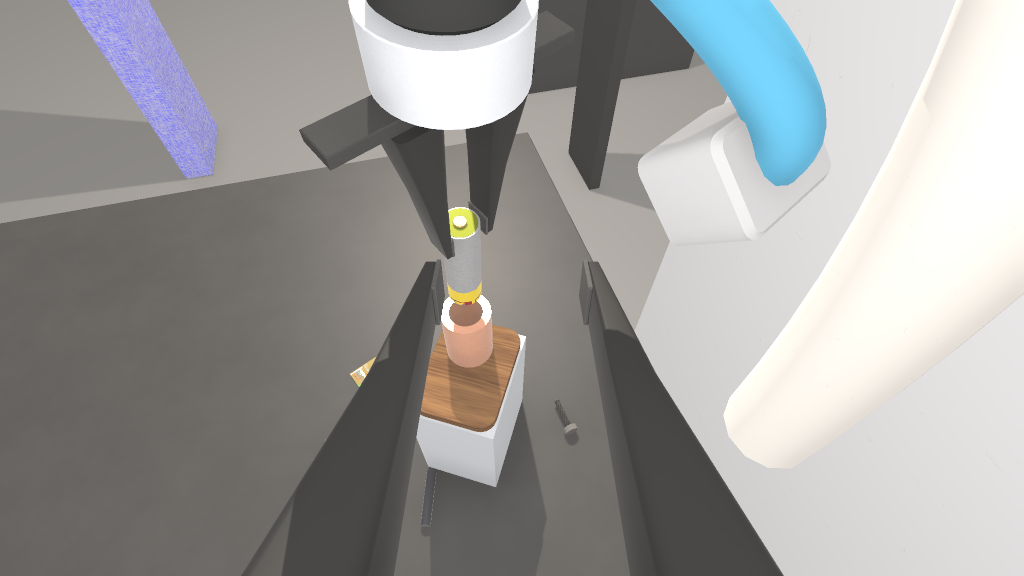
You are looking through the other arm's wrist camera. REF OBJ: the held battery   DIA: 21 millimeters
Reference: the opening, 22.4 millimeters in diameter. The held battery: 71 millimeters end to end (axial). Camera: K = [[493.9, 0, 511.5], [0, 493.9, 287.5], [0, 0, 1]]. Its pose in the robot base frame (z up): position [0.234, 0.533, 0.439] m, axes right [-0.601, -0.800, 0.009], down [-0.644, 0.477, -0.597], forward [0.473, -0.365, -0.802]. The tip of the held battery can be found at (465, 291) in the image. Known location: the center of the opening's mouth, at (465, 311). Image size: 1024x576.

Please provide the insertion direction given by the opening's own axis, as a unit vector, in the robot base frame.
[0.00, 0.00, -1.00]

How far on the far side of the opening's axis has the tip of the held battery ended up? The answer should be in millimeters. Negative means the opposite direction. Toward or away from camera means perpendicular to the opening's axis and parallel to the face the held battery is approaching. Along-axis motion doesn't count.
+4.7

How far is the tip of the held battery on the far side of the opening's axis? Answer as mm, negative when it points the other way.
+4.7

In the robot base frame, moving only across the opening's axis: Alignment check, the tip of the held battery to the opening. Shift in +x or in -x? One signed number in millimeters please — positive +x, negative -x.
-3.6

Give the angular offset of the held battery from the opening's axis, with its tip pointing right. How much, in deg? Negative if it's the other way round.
-1

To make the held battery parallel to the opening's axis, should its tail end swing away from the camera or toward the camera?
away

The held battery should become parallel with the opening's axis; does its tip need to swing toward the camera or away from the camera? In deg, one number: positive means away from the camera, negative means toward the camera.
-6

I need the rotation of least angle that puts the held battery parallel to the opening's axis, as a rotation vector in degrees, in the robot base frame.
[2, 6, 0]

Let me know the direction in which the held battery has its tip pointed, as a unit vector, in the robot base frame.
[0.11, -0.04, -0.99]
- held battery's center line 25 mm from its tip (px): (463, 269)
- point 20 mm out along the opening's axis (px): (463, 294)
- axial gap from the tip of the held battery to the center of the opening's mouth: 16.6 mm
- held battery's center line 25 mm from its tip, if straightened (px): (462, 266)
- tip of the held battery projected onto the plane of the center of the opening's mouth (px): (466, 305)
